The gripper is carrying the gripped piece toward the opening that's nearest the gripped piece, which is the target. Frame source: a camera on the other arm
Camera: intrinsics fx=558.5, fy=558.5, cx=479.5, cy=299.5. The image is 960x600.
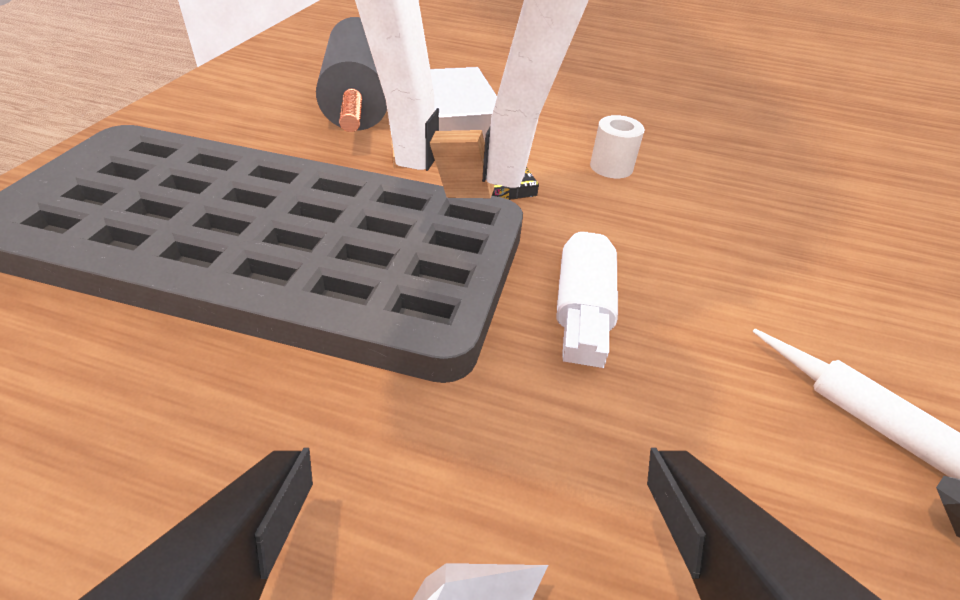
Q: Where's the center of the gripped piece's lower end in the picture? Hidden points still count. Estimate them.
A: (470,193)
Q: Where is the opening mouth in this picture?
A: (456,238)
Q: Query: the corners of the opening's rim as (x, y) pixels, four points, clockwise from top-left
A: (435,226), (484,236), (477,250), (427,240)
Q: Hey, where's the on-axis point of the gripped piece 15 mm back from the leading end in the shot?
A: (459,152)
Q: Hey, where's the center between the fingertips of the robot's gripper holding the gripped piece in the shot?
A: (459,167)
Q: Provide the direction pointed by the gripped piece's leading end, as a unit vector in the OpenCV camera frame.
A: [0.20, 0.63, 0.75]
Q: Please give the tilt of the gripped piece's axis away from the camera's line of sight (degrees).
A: 52
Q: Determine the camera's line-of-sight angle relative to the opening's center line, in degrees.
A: 52
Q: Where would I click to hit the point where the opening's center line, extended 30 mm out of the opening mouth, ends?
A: (459,154)
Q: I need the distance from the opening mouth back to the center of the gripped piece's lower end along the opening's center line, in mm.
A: 15.8
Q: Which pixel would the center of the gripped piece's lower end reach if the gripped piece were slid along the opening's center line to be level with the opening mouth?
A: (468,234)
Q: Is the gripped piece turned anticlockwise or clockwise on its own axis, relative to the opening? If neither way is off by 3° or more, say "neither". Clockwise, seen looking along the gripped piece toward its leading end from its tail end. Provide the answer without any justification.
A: neither
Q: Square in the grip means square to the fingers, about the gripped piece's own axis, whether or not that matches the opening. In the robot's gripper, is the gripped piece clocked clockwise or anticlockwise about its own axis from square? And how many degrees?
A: 1° anticlockwise
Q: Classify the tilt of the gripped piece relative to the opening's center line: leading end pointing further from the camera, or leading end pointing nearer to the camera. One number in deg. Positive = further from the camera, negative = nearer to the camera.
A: +6
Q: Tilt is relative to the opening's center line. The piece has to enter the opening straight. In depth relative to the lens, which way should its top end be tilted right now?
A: Away from the lens
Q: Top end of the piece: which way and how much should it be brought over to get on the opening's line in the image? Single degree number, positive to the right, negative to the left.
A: 15°
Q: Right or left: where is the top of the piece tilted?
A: left
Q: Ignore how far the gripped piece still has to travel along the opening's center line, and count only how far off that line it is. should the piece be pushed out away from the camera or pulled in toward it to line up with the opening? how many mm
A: pulled in toward the camera, 2.2 mm
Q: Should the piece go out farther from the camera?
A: No
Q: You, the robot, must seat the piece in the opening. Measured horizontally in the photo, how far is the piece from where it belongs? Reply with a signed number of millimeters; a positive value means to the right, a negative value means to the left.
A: +4.0 mm
